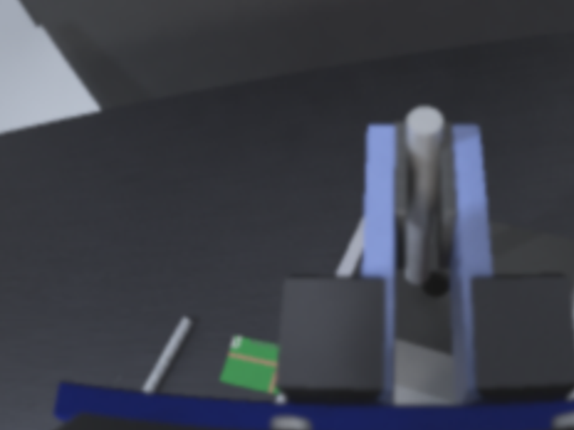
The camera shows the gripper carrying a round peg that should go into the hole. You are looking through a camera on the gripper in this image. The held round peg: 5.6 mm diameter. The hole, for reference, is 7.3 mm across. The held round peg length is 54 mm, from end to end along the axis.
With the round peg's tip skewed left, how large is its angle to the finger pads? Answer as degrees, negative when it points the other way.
0

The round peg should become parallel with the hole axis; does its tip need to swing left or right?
Right

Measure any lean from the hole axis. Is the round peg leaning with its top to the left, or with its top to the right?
Top to the right

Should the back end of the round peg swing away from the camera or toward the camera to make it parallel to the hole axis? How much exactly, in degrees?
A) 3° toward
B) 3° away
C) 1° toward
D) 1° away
B
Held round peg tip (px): (417, 273)
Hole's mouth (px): (436, 283)
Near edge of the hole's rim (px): (441, 296)
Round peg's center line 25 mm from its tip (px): (420, 216)
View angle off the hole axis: 27°
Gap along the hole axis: 6.4 mm
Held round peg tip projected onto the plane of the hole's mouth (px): (421, 284)
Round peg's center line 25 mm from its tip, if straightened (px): (398, 215)
